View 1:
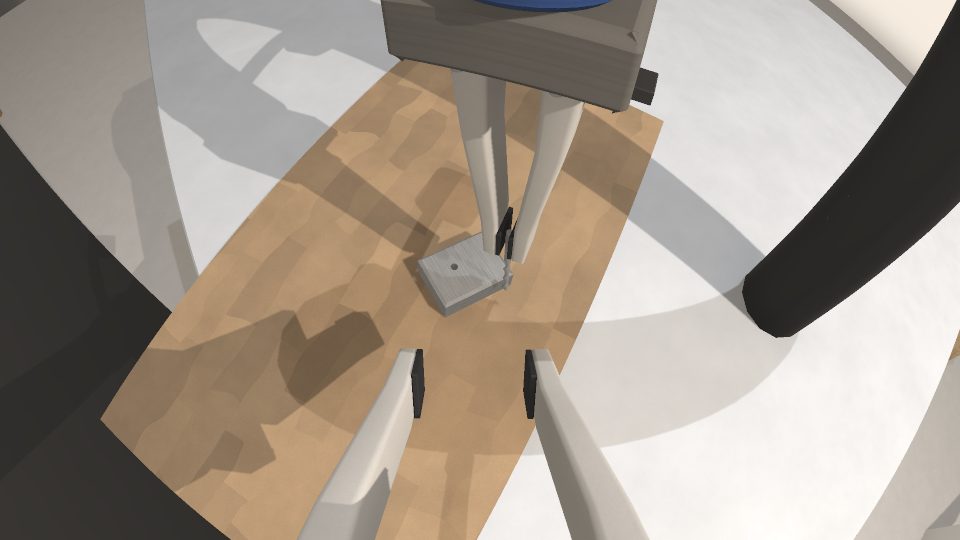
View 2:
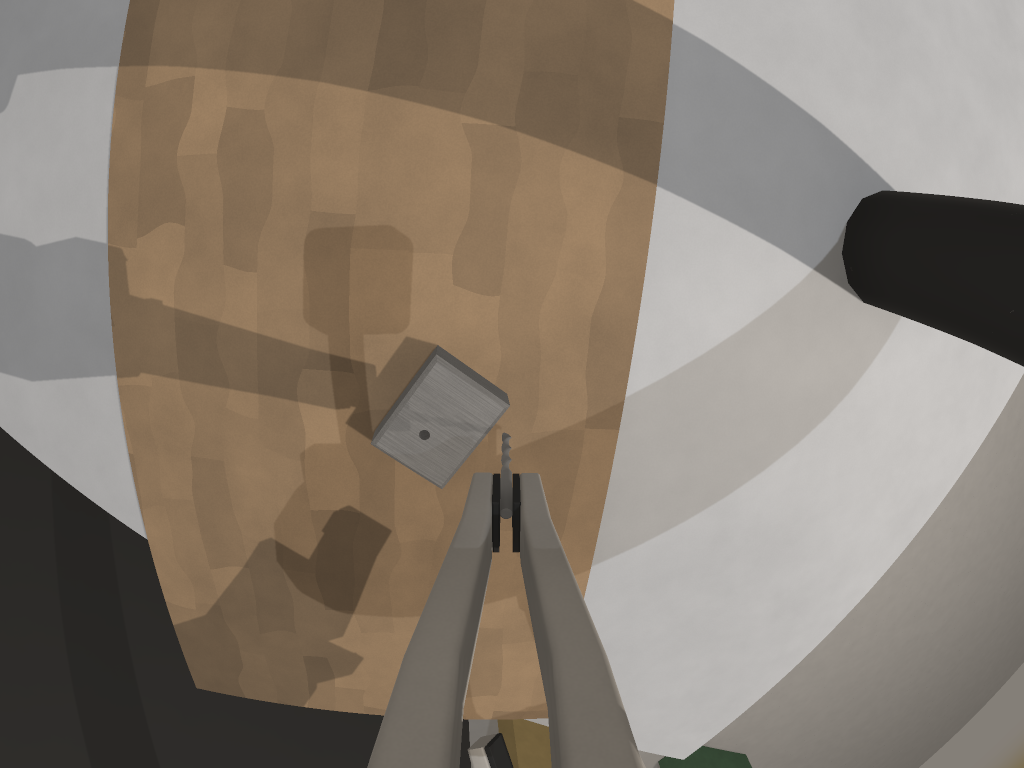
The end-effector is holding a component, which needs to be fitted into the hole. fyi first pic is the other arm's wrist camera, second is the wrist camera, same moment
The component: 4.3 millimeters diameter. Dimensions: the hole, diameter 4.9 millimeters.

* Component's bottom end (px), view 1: [504, 288]
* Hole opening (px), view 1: [454, 266]
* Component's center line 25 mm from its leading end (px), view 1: [506, 268]
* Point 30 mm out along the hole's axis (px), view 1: [456, 242]
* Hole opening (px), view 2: [424, 435]
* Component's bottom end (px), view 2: [506, 435]
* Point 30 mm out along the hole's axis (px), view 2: [420, 466]
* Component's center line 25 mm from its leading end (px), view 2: [506, 461]
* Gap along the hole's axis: 0.3 mm
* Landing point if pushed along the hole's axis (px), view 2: [506, 435]
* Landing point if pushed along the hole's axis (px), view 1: [504, 288]
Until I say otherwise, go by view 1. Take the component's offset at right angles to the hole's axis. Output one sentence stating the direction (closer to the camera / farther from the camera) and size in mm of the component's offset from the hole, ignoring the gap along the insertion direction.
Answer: The component is 9.4 mm closer to the camera.
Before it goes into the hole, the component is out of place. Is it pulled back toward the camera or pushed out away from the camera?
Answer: Pulled back
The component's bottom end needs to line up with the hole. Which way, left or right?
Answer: Left
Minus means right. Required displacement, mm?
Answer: 34.8 mm
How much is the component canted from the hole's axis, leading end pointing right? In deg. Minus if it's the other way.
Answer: 5
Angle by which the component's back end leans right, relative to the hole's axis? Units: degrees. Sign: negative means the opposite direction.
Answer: -5
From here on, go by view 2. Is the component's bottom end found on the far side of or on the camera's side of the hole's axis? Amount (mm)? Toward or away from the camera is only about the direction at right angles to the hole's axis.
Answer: 1.4 mm to the far side
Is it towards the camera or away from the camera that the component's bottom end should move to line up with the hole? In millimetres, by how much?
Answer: 1.4 mm towards
